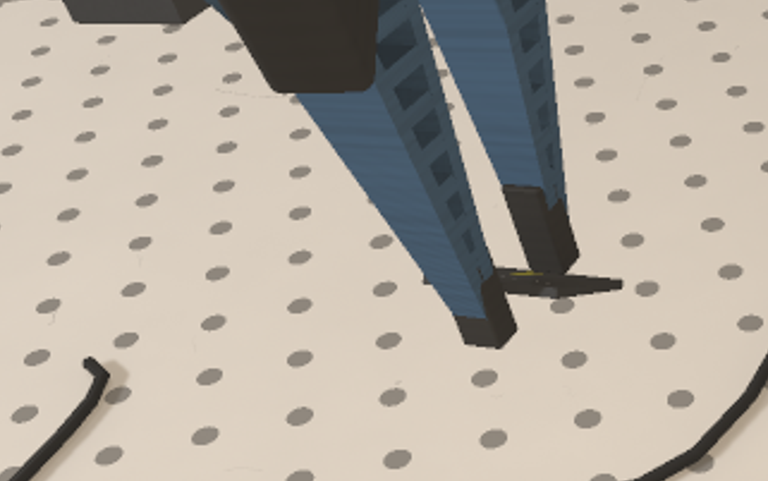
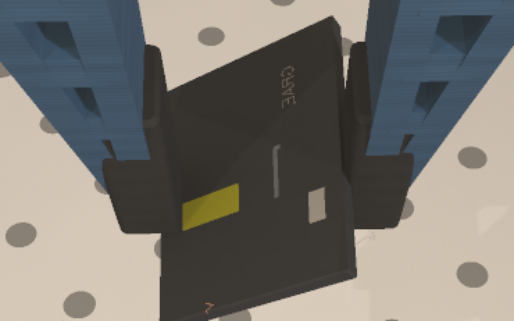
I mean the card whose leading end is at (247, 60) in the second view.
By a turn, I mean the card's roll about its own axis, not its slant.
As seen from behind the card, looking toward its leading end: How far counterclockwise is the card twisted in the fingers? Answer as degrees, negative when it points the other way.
32
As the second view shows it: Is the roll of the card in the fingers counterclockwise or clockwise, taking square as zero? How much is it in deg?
counterclockwise, 32 deg
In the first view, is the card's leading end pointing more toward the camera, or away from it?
toward
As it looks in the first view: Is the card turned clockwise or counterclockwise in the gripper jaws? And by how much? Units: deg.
clockwise, 32 deg
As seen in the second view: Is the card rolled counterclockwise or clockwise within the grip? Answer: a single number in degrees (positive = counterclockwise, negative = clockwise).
32
